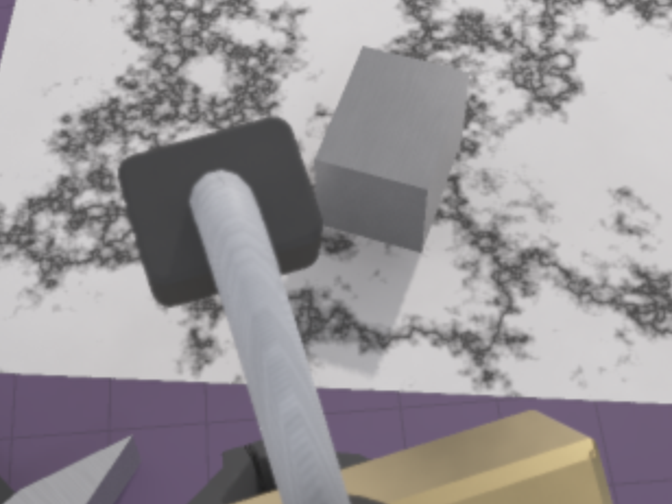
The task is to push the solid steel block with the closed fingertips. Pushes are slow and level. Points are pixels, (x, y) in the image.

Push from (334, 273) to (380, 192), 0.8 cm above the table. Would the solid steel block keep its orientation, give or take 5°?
Yes
